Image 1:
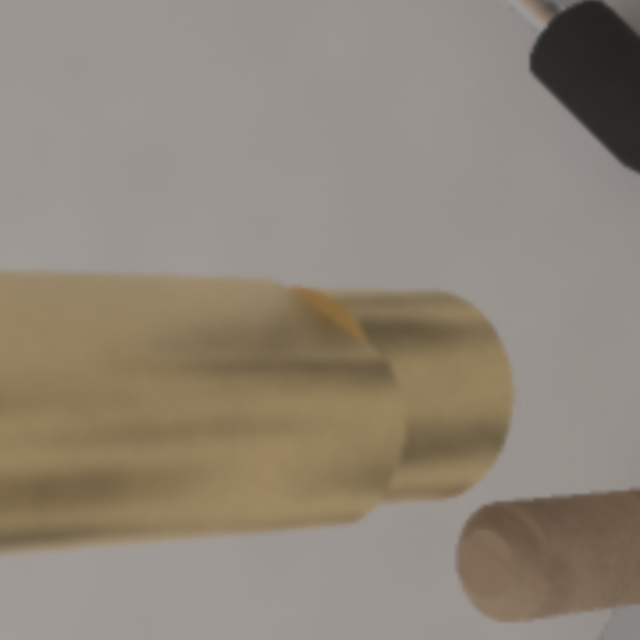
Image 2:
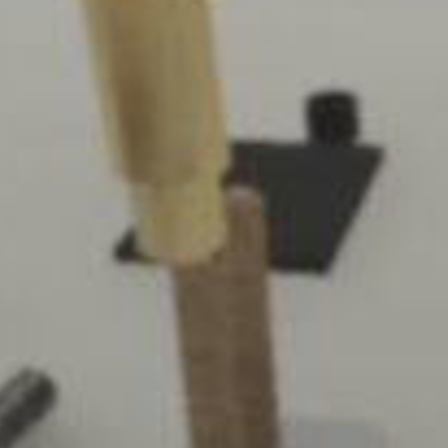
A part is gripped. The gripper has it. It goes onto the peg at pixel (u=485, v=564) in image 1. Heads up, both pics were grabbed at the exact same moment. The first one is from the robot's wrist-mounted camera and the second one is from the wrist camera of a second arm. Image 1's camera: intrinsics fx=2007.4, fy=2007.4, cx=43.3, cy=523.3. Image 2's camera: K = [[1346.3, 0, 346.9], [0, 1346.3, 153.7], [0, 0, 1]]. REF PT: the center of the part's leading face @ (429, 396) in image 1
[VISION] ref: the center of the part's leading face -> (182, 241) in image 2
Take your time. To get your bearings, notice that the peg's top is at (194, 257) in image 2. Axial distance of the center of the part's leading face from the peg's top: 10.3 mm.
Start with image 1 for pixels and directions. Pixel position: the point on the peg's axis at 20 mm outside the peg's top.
(295, 587)
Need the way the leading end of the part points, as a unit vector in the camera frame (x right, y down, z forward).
[0.77, -0.06, 0.64]
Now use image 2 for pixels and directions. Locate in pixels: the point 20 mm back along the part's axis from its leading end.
(165, 132)
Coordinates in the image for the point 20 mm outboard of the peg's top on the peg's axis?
(184, 156)
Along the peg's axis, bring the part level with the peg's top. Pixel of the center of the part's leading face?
(188, 294)
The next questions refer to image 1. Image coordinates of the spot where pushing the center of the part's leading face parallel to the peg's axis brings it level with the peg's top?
(524, 392)
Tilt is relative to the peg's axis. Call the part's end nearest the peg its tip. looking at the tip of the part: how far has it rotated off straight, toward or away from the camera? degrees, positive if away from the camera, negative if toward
+3°
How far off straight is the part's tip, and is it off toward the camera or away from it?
3°, away from the camera
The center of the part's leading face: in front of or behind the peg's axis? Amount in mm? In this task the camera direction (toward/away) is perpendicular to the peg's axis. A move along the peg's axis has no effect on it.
5 mm in front
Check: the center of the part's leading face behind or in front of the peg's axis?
In front
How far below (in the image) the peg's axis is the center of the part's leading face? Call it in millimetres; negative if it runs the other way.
-13
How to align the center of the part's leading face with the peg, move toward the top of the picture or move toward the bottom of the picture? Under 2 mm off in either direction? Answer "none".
Down
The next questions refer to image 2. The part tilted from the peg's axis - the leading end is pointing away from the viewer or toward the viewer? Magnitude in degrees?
1 deg away
